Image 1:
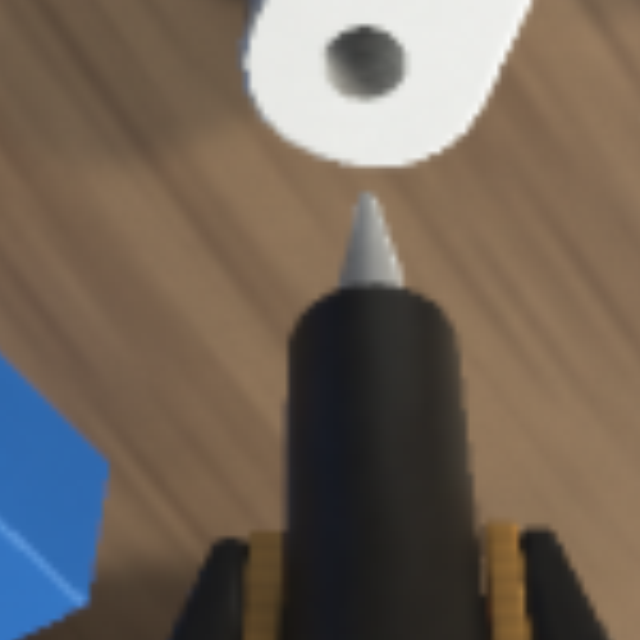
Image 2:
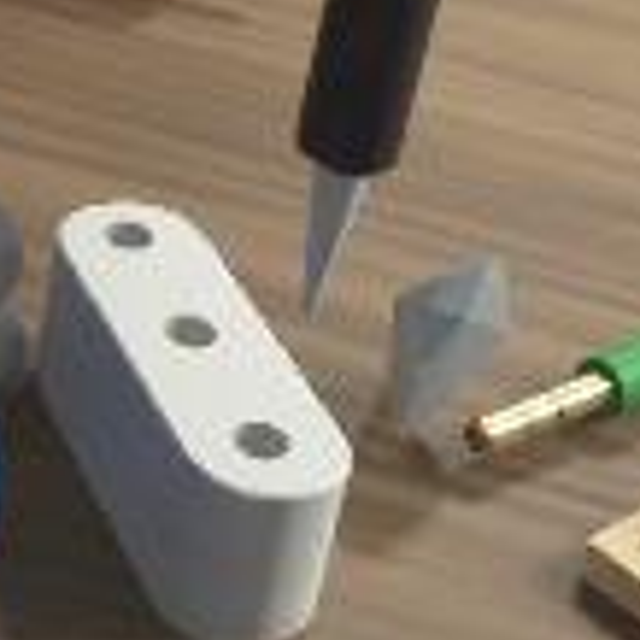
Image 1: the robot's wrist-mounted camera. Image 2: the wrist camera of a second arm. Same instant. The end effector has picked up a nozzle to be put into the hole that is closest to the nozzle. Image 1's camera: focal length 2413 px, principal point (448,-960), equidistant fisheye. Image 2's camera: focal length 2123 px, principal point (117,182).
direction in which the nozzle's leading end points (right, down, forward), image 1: [-0.05, -0.03, 1.00]
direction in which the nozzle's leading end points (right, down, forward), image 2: [-0.15, 0.84, 0.51]
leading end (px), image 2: (306,313)
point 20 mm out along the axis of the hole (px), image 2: (286,324)
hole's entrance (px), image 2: (261,440)
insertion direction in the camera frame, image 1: [-0.04, -0.03, 1.00]
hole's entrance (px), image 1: (364,64)
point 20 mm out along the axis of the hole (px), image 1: (364,157)
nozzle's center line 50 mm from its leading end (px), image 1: (380,526)
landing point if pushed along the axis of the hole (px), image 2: (275,450)
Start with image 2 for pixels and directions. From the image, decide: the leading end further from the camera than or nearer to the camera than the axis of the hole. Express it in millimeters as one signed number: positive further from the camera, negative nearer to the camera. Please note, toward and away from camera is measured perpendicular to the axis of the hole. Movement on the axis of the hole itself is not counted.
-1
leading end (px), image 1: (367,199)
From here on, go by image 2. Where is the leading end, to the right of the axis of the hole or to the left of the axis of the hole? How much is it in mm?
right, 2 mm
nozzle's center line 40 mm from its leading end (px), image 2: (369,50)
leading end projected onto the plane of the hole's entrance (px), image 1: (366,87)
